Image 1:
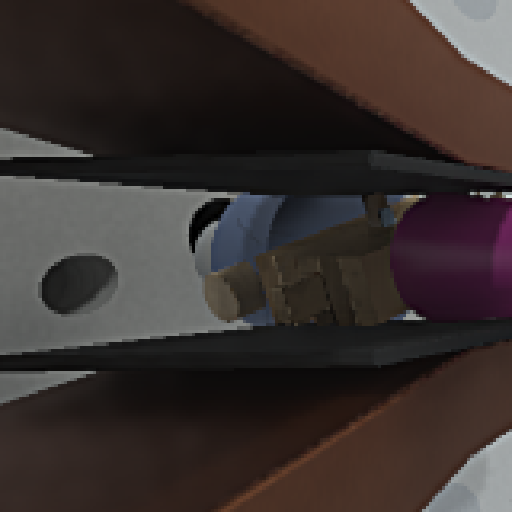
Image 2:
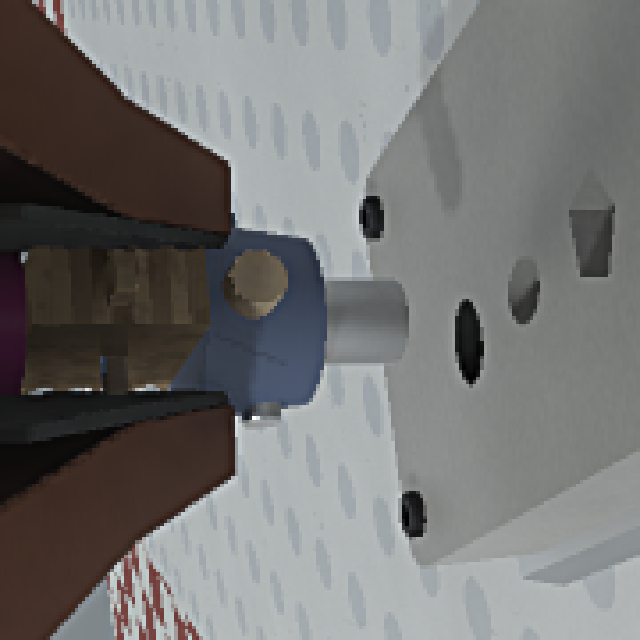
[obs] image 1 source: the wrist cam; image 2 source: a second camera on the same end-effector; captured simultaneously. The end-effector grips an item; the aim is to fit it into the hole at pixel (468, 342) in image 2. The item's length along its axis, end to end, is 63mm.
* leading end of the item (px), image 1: [228, 256]
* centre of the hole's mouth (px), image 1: [224, 236]
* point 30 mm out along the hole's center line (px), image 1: [438, 217]
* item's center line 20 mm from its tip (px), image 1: [367, 257]
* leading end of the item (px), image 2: [395, 321]
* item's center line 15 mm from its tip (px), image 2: [217, 321]
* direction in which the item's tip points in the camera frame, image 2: [0.88, 0.00, 0.48]
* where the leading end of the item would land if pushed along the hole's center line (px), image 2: [487, 316]
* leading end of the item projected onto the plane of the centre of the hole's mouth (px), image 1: [172, 260]
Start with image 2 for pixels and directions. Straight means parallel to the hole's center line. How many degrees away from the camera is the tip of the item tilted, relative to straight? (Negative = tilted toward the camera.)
3.1°
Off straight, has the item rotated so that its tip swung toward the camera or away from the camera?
Away from the camera
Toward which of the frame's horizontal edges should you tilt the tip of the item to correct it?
Toward the top edge
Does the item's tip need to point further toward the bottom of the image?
No
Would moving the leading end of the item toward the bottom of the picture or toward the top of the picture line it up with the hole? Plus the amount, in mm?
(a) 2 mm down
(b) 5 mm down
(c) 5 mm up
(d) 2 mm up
a
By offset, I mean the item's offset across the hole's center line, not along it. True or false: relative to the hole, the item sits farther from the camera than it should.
False
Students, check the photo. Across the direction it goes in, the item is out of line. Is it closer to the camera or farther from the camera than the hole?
Closer
